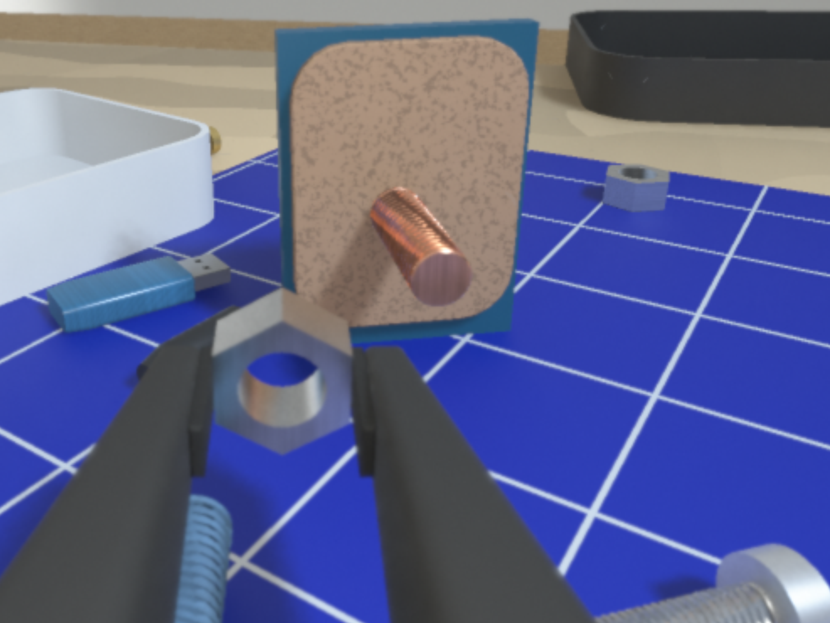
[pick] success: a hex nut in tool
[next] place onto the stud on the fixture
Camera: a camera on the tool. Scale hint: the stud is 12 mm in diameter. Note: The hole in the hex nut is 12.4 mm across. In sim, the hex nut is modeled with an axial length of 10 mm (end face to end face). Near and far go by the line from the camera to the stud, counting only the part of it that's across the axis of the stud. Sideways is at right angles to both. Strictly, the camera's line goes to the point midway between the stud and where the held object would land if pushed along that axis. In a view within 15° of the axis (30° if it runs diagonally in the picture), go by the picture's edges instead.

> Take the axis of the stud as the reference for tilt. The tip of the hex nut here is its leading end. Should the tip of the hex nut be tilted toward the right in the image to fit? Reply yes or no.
no

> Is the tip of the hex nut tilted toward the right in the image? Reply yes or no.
yes

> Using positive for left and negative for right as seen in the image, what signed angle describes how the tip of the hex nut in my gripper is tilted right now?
-6.2°

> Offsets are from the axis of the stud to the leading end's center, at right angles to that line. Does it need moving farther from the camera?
Yes.

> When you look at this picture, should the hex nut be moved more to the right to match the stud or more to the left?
right

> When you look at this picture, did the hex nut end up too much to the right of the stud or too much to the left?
left
